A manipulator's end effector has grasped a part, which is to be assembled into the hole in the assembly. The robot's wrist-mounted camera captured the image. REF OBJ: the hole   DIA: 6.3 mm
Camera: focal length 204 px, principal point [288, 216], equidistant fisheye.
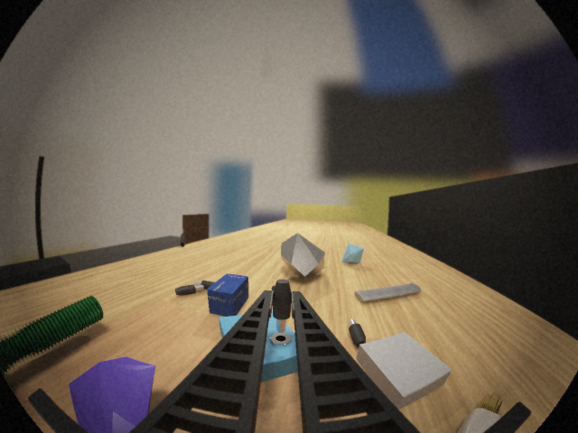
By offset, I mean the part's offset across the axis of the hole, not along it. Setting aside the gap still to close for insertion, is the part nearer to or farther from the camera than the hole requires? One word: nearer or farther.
nearer
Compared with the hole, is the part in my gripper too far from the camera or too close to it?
It's too close to the camera.
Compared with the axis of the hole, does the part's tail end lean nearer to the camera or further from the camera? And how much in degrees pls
nearer, 0.2°
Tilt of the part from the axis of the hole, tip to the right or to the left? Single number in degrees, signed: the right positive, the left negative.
-0.2
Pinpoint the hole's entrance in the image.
[280, 338]
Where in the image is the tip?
[281, 330]
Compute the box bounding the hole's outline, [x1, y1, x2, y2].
[275, 335, 285, 341]
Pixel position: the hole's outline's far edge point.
[280, 335]
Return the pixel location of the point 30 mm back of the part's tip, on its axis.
[282, 285]
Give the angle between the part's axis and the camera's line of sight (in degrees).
54.8°
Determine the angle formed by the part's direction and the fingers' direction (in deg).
89.8°
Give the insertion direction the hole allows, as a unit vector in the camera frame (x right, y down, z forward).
[-0.04, 1.00, 0.05]
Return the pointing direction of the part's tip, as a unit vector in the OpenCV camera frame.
[-0.04, 1.00, 0.05]
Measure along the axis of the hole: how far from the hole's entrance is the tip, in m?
0.008 m
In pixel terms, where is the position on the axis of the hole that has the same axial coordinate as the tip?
[281, 328]
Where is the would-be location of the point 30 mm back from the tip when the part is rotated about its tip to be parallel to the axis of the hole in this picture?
[282, 285]
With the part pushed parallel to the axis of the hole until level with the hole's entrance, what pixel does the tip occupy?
[280, 340]
